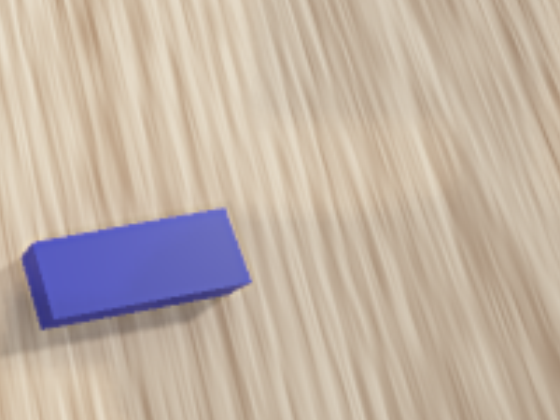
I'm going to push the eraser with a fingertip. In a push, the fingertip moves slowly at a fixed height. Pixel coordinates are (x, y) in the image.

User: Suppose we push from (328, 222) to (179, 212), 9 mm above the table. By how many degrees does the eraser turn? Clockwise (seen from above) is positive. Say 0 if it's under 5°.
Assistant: -12

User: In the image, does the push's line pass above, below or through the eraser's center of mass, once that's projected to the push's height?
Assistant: Above it

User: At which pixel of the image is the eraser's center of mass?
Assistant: (132, 269)

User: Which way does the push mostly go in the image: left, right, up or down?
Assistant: left
